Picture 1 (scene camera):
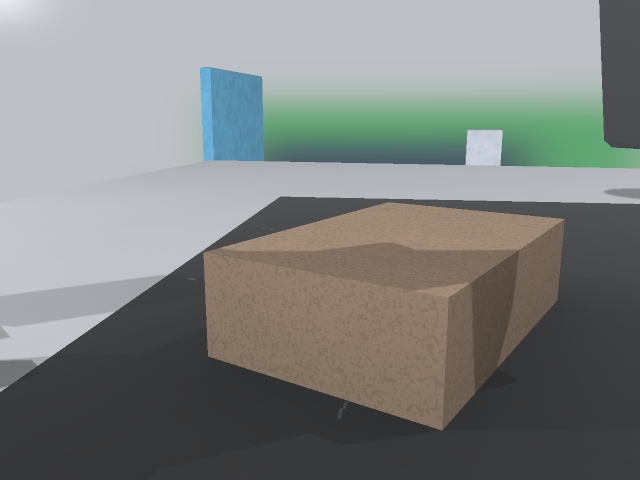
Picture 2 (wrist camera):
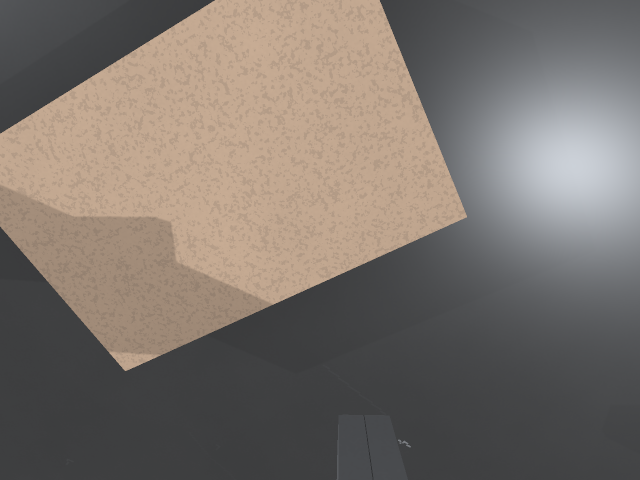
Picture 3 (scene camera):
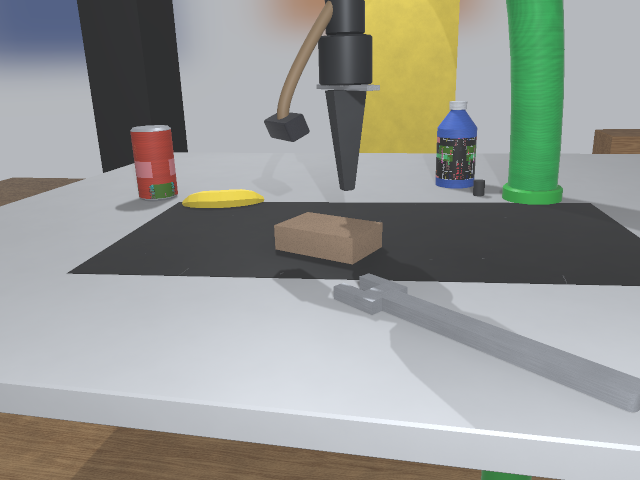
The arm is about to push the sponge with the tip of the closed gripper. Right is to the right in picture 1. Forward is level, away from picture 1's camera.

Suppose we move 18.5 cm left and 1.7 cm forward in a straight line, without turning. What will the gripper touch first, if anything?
Nothing
